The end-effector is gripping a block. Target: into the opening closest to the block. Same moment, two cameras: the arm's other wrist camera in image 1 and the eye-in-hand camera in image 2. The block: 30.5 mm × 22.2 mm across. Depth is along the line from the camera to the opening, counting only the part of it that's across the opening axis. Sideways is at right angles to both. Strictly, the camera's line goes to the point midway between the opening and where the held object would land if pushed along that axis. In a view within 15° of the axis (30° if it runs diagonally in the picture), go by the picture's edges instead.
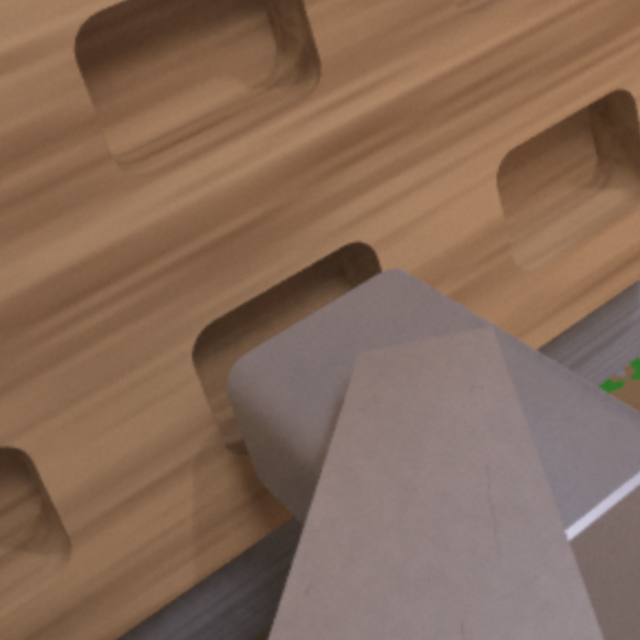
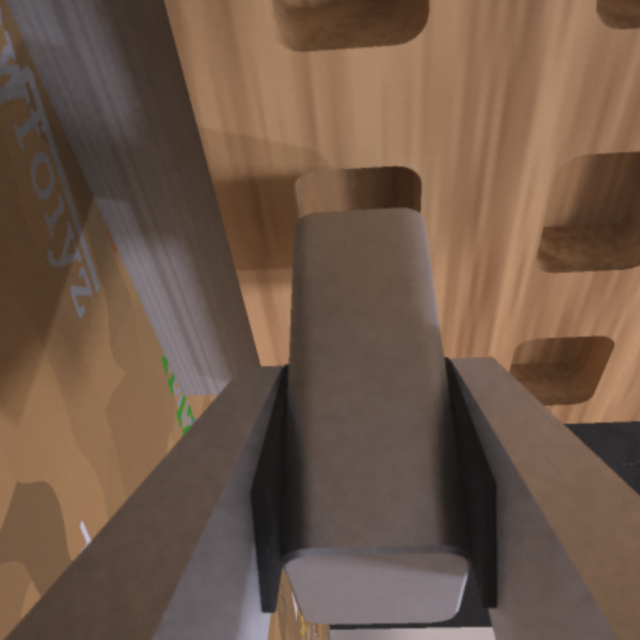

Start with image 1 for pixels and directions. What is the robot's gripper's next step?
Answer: It's lined up and straight, so guide it straight in.

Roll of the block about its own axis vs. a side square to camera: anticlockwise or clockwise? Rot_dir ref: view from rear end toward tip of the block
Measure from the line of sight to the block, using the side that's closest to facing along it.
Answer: clockwise

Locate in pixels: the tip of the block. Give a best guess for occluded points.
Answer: (335, 374)

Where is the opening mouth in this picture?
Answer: (302, 347)

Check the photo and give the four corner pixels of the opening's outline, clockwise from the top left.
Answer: (182, 338), (370, 230), (406, 355), (232, 467)

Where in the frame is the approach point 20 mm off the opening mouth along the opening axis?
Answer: (377, 406)

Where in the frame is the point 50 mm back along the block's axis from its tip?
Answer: (579, 569)

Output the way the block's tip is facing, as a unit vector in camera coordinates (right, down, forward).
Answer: [-0.57, -0.21, 0.79]

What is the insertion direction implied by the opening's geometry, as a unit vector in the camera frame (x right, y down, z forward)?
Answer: [-0.57, -0.21, 0.79]

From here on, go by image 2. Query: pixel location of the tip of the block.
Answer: (361, 267)

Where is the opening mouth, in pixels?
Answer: (359, 230)

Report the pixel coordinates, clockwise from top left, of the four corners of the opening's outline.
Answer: (290, 172), (422, 164), (417, 279), (307, 285)

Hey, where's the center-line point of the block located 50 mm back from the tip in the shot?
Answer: (375, 552)

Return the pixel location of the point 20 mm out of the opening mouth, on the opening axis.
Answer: (363, 314)

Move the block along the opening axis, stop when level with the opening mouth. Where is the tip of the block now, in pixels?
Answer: (359, 229)

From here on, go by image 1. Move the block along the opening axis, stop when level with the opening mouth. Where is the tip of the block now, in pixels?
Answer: (301, 347)
